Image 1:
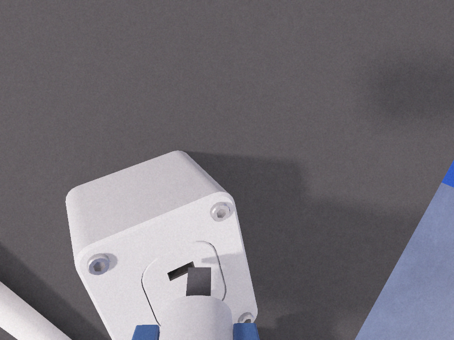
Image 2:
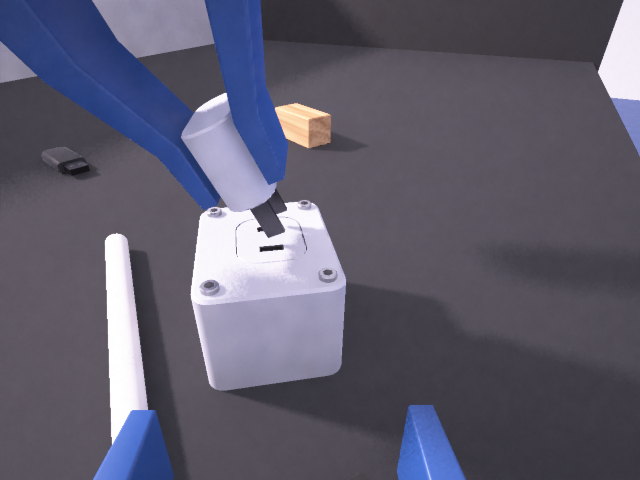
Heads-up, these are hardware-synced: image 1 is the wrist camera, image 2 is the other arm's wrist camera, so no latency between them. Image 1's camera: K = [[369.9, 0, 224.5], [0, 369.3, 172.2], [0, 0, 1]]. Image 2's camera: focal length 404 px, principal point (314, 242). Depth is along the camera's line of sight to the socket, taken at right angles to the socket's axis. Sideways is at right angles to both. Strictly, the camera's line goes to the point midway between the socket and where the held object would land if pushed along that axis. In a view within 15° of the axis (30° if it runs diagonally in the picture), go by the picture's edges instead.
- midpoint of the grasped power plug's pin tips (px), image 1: (200, 284)
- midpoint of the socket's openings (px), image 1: (186, 286)
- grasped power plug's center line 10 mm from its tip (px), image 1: (199, 313)
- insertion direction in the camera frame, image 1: [-0.42, -0.36, 0.83]
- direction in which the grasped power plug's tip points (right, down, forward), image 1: [-0.03, -0.49, 0.87]
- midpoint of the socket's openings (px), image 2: (269, 238)
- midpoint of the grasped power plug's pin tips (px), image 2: (278, 223)
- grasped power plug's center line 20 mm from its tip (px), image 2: (250, 176)
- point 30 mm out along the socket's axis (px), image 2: (264, 154)
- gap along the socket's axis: 4.2 mm
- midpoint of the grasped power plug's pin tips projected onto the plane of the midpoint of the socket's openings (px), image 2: (278, 233)
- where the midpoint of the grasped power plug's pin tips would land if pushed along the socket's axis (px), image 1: (195, 276)

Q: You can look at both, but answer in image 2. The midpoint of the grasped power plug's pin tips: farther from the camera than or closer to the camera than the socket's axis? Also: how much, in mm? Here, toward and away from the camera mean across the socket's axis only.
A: 2.5 mm farther

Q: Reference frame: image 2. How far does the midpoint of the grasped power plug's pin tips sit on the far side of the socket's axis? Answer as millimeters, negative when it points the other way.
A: 2.5

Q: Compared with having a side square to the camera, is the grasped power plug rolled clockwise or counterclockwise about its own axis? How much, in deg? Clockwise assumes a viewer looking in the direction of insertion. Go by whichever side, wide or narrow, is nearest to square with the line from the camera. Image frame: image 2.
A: 21° clockwise

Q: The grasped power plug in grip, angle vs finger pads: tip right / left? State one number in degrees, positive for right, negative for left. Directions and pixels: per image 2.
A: 0

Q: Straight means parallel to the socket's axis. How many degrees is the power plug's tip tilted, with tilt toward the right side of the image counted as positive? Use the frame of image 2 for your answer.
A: 24°

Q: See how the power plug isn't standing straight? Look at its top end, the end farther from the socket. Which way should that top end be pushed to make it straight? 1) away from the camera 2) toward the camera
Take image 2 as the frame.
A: 1

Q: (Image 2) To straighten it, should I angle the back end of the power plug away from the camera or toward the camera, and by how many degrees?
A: Away from the camera, 3 degrees

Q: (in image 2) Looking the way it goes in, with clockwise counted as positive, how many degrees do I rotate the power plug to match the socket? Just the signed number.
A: -11

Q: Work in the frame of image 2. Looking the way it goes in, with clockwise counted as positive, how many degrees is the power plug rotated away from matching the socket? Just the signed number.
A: +11

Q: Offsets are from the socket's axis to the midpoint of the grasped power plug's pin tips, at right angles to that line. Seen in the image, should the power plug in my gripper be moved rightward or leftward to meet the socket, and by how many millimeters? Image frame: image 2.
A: Leftward, 3.2 mm
